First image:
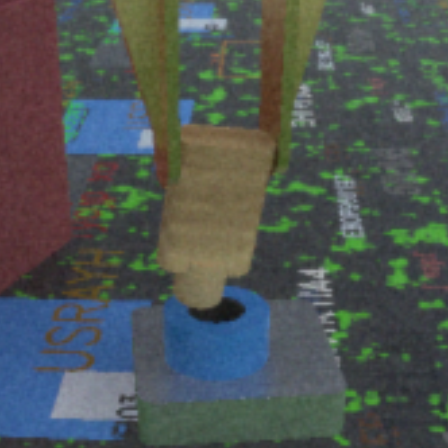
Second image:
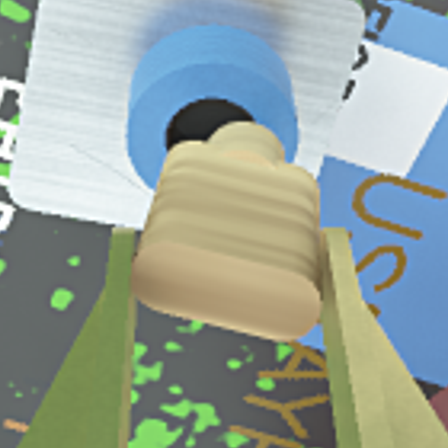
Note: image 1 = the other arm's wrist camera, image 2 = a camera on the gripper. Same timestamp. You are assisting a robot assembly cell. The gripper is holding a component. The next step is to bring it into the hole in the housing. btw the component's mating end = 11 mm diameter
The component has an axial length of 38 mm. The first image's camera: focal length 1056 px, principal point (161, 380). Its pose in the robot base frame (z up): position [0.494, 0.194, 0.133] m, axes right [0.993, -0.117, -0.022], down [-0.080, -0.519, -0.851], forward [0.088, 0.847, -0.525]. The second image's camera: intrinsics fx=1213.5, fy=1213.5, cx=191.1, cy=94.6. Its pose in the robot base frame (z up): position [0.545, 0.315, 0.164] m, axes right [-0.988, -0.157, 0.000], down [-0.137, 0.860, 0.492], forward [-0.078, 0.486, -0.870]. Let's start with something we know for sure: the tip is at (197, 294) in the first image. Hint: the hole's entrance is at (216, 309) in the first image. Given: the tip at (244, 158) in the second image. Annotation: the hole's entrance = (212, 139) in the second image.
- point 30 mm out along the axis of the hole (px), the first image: (217, 181)
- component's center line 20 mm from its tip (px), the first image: (211, 216)
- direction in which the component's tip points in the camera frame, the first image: [-0.12, 0.75, 0.65]
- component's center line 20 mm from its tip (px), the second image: (235, 219)
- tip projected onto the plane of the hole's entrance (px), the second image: (243, 142)
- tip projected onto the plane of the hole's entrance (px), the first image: (197, 311)
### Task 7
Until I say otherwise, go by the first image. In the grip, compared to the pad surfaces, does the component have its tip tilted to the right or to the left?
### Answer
left
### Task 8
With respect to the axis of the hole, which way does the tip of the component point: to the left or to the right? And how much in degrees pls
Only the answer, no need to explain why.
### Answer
9° left
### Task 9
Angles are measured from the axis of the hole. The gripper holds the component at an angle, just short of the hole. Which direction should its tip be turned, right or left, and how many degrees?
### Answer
Right, 9 degrees
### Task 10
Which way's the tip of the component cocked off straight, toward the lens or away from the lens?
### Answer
Away
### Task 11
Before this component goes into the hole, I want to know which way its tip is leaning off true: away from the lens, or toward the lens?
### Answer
Away from the lens
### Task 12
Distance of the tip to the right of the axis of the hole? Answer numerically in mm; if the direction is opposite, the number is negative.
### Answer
-4
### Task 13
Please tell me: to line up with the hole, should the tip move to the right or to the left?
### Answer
right
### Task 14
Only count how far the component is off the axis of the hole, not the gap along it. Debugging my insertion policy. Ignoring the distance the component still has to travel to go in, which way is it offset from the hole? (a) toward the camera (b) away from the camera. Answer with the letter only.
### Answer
a
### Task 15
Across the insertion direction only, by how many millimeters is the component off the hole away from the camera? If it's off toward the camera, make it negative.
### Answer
-1 mm
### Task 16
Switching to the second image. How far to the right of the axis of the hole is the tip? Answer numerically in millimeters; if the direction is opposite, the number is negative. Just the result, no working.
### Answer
+4
